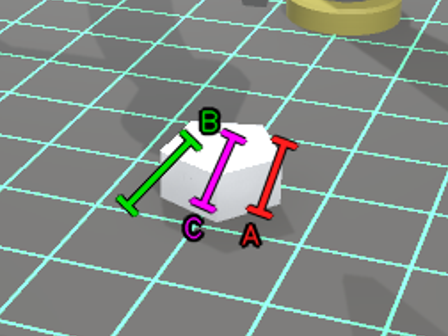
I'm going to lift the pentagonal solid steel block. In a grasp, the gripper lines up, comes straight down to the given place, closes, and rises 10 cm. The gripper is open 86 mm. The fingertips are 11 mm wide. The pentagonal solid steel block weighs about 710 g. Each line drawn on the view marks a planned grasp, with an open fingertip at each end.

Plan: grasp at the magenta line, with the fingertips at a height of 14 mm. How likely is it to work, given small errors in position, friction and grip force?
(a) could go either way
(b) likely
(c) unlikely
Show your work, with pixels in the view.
Open fingertips: (203, 205) and (233, 136)
Way in: clear.
The fingers overlap it by 16 mm from their tips.
Width at the pads: 64 mm
Once gripped, the pads press on it about 10° from head-on.
Weight: about 710 g
Center of mass: (222, 168), 3 mm horizontally from the middle of where it's gripped
The pads can hold that.
Answer: b
